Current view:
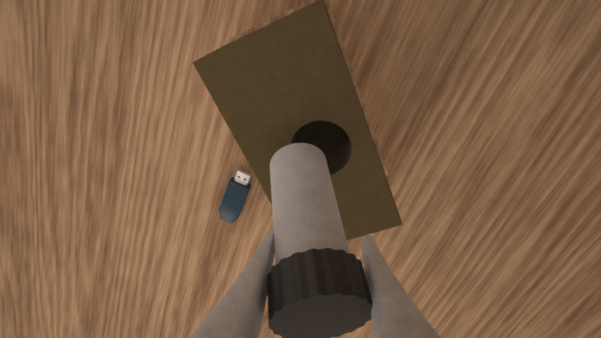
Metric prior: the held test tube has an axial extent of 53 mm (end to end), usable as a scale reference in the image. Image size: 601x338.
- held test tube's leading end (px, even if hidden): (297, 163)
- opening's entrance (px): (320, 149)
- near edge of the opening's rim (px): (323, 120)
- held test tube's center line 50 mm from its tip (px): (320, 306)
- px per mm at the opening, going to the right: 2.9
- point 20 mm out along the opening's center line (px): (320, 178)
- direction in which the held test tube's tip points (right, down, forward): [-0.11, -0.68, 0.73]
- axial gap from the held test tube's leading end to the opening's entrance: 4.9 mm
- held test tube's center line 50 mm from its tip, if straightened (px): (282, 272)
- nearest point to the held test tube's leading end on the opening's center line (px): (320, 155)
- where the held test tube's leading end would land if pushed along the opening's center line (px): (298, 156)
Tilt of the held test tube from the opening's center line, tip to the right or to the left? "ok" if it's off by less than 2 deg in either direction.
left
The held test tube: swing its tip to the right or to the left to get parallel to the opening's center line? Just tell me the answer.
right
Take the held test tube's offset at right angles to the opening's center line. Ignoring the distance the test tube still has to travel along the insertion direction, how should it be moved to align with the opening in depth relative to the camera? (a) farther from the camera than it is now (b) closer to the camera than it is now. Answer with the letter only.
b
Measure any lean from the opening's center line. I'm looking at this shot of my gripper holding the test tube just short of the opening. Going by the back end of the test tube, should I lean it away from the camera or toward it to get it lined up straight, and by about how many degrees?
Toward the camera, 14.1°
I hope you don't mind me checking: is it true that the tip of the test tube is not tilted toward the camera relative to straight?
No
